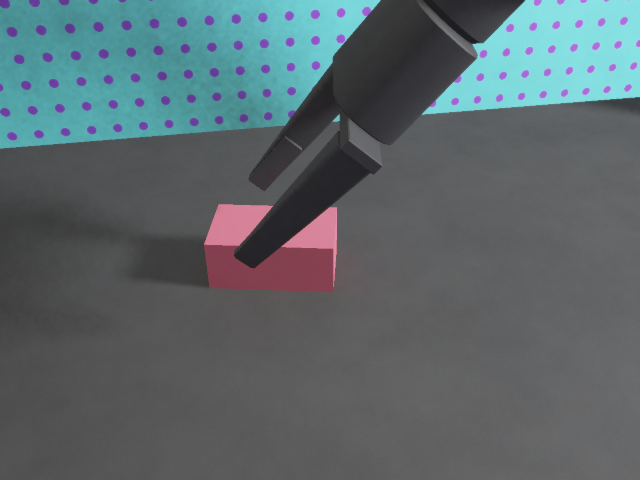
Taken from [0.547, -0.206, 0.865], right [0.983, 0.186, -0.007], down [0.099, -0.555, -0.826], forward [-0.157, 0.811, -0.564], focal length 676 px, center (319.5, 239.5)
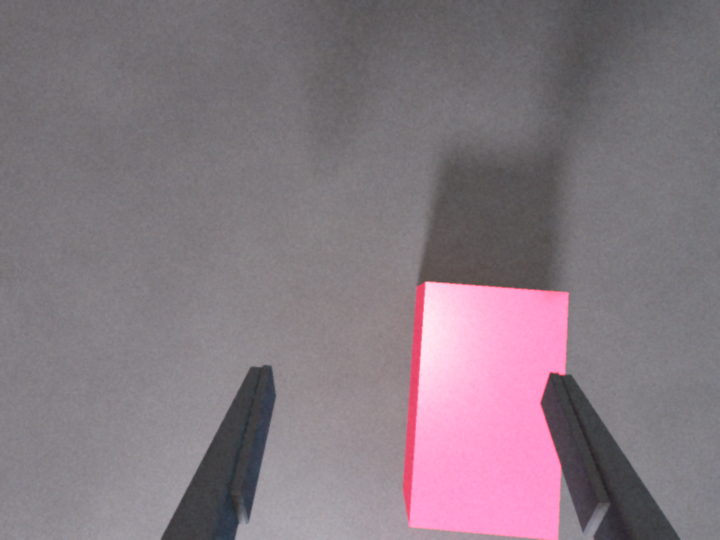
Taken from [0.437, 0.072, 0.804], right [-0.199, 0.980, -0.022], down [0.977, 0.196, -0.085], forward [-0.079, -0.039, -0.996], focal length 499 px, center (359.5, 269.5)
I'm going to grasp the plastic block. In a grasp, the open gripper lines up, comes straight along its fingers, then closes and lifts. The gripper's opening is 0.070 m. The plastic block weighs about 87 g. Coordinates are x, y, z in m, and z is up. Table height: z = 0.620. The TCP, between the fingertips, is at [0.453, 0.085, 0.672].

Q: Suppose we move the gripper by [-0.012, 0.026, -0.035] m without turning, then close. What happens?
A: It's held firmly, and lifts cleanly.

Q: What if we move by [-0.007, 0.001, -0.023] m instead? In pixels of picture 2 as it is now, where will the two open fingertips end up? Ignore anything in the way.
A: [296, 349] and [525, 355]

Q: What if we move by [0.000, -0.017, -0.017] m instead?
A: [230, 361] and [467, 366]

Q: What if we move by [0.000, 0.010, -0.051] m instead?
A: [328, 366] and [522, 371]

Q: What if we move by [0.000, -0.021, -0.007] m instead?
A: [206, 361] and [460, 367]
